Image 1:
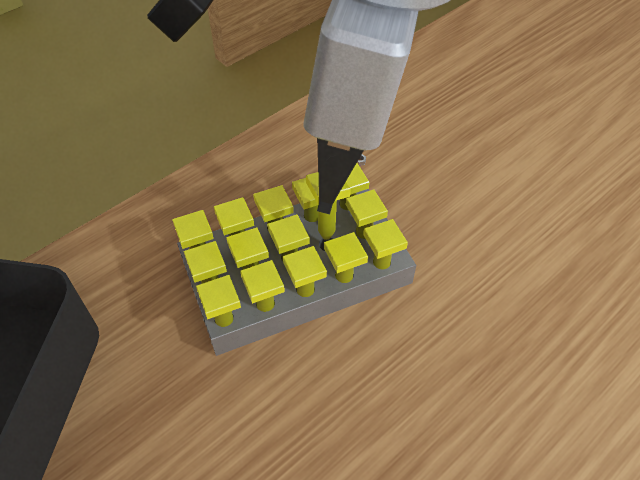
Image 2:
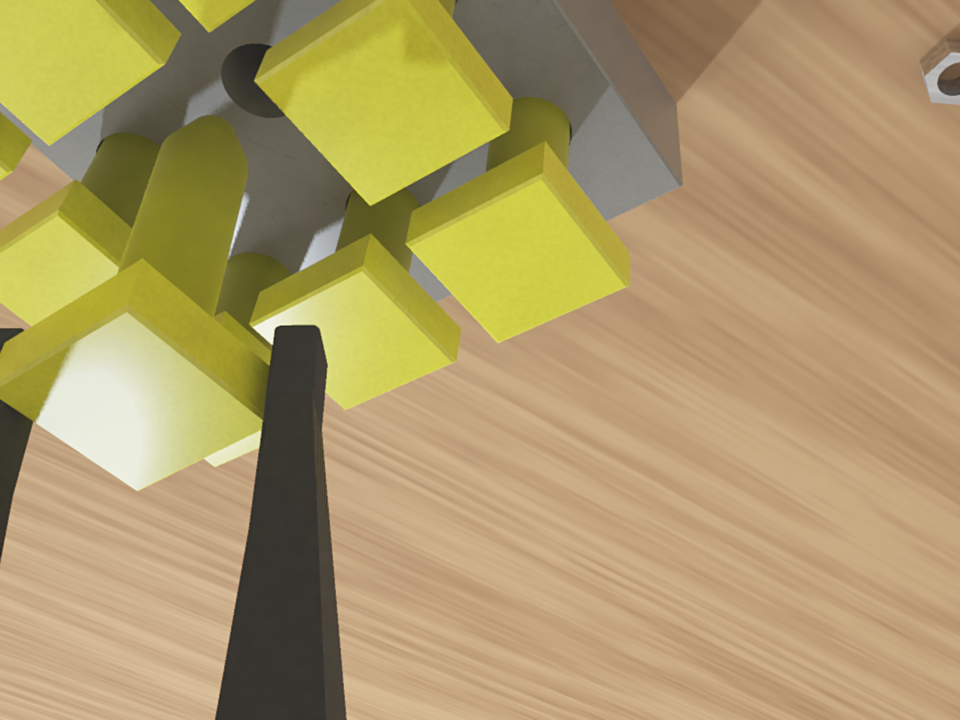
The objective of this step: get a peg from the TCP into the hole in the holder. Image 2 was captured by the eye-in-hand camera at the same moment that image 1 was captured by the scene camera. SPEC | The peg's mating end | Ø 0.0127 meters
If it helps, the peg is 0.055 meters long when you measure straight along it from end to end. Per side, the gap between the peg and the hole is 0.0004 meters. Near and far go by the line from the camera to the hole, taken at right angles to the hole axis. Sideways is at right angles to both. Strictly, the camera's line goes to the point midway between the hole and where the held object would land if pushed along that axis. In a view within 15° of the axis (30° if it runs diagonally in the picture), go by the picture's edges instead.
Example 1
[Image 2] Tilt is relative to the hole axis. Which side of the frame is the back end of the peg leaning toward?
Right

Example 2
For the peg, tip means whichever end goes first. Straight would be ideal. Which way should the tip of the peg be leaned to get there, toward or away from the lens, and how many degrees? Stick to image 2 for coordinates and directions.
Toward the lens, 3°

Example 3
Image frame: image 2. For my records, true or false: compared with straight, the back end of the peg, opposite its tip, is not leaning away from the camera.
True

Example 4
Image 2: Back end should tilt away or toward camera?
away

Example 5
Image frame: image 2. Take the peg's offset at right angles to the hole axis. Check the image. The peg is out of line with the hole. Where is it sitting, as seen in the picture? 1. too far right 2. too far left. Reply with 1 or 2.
2

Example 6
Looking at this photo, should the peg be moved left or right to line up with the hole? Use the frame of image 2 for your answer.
It should be moved right.
